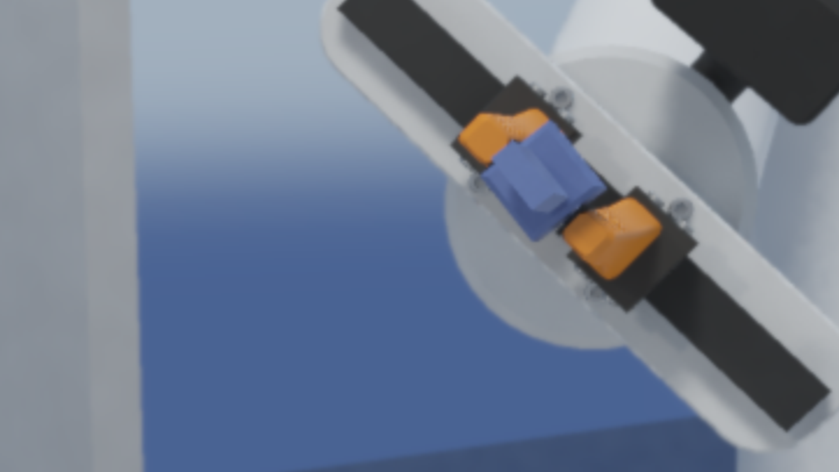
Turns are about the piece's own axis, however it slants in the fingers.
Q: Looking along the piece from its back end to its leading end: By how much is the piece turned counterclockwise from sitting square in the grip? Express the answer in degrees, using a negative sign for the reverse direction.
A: +7.8
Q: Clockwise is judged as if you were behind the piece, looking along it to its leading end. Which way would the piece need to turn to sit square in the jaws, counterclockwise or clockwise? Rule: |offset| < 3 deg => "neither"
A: Clockwise
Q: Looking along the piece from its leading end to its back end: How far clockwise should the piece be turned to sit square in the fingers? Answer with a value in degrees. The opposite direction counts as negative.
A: -7.8
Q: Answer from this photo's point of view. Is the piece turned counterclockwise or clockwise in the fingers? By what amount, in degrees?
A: Clockwise, 7.8 deg
